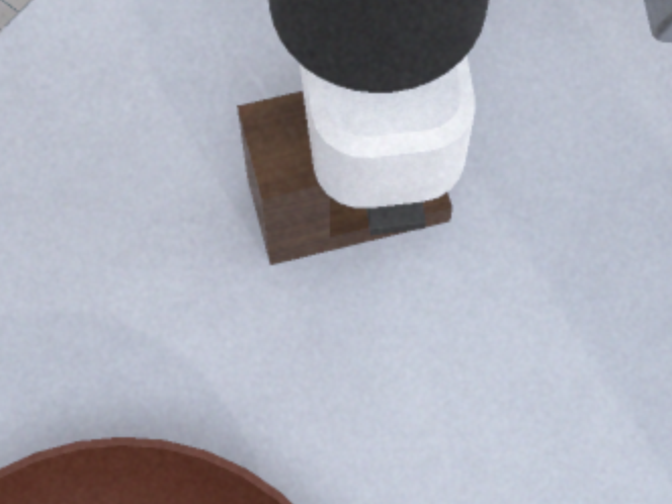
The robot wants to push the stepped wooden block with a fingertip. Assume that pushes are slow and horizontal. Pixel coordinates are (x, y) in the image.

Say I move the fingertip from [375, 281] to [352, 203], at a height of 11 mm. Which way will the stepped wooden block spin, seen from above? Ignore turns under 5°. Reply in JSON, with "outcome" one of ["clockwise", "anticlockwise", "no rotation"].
{"outcome": "anticlockwise"}
